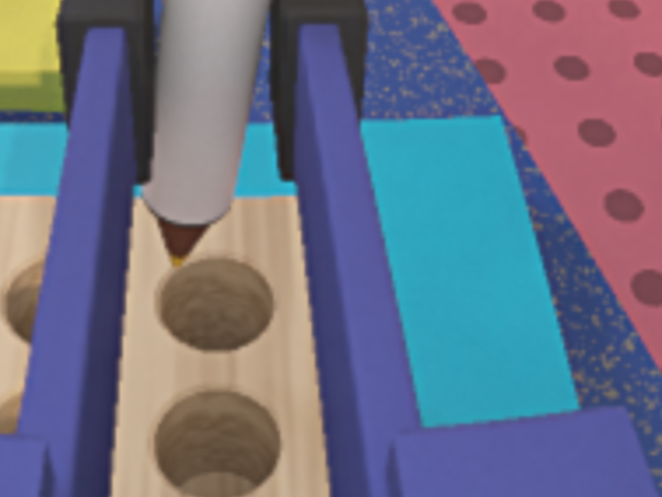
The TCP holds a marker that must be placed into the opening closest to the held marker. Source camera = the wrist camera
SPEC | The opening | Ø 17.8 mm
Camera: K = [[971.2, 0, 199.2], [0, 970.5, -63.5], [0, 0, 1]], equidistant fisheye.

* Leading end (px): (176, 265)
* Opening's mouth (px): (216, 300)
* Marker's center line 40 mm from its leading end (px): (210, 42)
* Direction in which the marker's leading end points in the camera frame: [-0.12, 0.86, 0.49]
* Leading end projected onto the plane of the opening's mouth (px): (179, 309)
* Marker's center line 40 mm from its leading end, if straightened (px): (163, 63)
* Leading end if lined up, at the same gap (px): (216, 255)

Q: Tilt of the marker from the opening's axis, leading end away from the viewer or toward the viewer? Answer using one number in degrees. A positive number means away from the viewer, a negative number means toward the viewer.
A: -6

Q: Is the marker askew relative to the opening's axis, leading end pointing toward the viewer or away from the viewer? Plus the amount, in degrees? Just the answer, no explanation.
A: Toward, 6 degrees

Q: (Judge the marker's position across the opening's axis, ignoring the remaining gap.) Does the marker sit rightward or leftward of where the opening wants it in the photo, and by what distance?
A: Leftward, 5.8 mm

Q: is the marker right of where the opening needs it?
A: no

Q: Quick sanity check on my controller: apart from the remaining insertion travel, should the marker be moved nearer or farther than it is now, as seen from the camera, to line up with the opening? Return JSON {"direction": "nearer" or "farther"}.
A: {"direction": "farther"}

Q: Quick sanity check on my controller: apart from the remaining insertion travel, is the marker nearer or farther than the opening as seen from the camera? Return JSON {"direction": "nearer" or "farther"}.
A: {"direction": "nearer"}
